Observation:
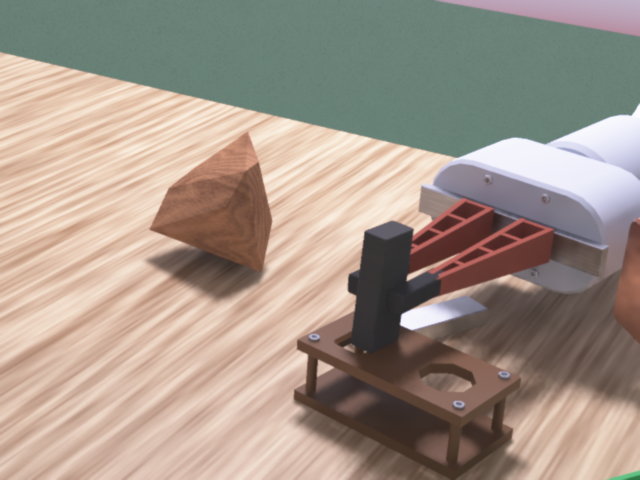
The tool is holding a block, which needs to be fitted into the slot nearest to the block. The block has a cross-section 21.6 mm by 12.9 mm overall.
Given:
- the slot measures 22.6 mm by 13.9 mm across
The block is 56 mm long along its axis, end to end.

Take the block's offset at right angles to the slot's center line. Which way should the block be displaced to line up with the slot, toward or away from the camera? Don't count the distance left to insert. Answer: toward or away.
away
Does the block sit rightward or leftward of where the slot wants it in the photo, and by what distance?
Rightward, 5 mm
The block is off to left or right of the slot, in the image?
Right
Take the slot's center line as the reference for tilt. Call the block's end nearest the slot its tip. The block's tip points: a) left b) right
a
